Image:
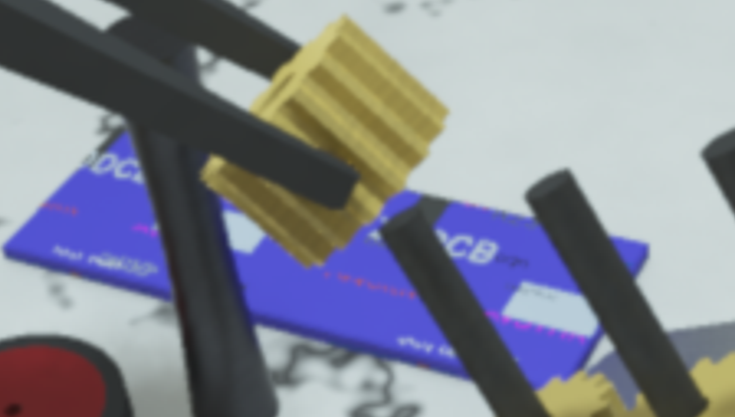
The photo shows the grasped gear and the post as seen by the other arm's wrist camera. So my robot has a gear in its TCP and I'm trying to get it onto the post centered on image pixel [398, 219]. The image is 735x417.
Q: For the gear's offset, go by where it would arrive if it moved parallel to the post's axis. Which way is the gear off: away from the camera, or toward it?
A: toward
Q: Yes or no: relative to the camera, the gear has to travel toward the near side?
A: No
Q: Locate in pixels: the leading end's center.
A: (376, 187)
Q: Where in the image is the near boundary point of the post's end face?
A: (402, 225)
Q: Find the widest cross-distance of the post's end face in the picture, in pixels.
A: 51
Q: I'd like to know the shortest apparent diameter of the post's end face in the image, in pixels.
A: 13
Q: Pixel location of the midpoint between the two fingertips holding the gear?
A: (367, 152)
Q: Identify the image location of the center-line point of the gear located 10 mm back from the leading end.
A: (322, 139)
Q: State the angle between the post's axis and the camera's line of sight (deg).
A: 75
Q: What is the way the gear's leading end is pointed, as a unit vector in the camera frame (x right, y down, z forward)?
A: [0.72, 0.64, 0.26]
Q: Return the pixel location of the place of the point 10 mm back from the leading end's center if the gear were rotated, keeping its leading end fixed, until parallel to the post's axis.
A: (338, 127)
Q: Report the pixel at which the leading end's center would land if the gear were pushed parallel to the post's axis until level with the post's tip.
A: (423, 261)
